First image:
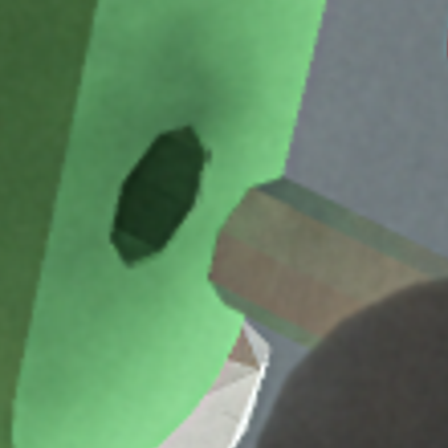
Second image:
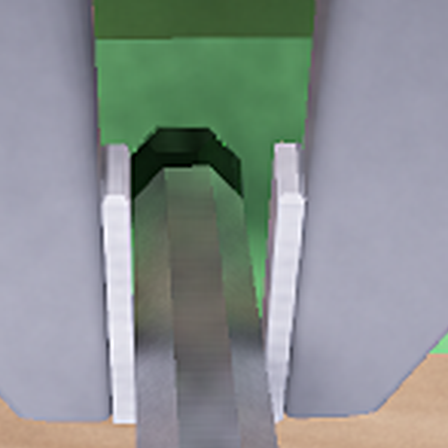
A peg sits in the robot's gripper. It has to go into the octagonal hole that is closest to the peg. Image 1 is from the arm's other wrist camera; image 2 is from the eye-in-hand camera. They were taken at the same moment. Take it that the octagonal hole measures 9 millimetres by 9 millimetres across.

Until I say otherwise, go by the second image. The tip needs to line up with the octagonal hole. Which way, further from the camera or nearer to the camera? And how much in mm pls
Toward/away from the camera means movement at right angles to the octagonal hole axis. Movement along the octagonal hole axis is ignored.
Further, 0.1 mm
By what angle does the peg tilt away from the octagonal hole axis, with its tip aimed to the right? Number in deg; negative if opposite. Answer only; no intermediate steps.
0
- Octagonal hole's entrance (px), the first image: (161, 196)
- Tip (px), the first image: (249, 238)
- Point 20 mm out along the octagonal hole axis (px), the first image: (422, 329)
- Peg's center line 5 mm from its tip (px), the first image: (314, 272)
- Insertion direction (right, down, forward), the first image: [-0.84, -0.42, 0.33]
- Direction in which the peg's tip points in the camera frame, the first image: [-0.84, -0.43, 0.33]
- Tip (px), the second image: (187, 220)
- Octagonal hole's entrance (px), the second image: (182, 187)
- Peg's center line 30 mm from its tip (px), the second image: (201, 404)
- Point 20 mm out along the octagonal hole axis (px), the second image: (190, 292)
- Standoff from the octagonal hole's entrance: 7.0 mm
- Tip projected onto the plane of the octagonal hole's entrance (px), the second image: (185, 186)
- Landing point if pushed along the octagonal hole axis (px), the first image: (161, 194)
